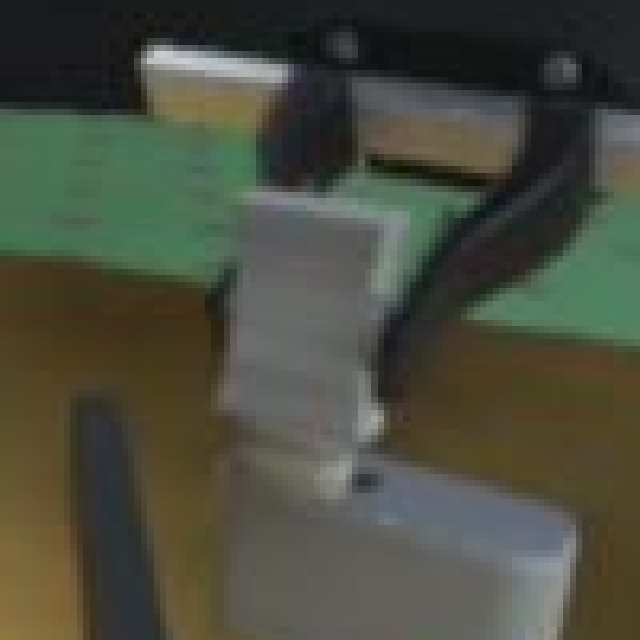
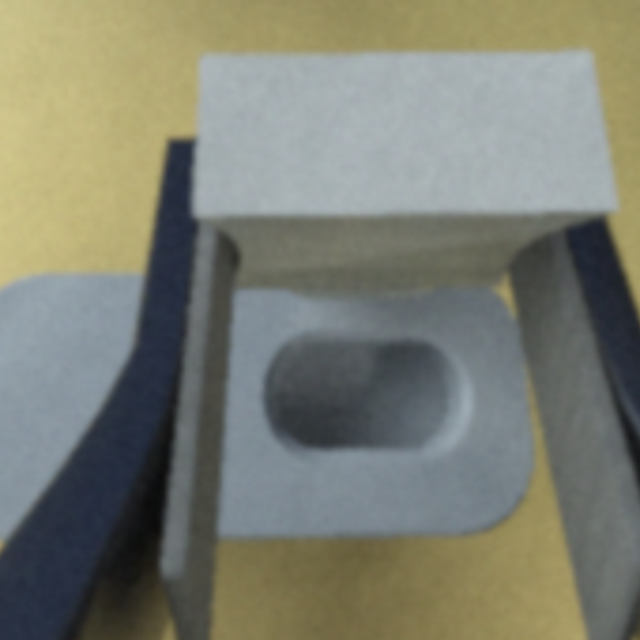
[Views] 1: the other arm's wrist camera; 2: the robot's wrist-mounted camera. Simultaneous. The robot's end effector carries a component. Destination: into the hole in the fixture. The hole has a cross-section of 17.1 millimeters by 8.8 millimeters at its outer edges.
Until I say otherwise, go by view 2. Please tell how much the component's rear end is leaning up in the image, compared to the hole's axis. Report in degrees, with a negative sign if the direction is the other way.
0
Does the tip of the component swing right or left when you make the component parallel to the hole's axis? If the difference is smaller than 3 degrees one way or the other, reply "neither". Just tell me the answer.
neither
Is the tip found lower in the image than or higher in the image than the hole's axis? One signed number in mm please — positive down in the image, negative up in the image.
-12
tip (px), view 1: (292, 479)
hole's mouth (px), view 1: (319, 467)
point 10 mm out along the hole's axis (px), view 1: (326, 408)
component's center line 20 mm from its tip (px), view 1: (304, 351)
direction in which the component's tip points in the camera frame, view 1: [-0.02, 0.95, 0.32]
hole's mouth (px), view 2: (367, 393)
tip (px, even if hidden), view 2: (356, 250)
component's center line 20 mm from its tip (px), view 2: (372, 207)
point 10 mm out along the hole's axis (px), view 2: (374, 389)
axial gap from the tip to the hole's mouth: 3 mm
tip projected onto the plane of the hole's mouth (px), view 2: (355, 255)
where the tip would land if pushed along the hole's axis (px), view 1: (290, 494)
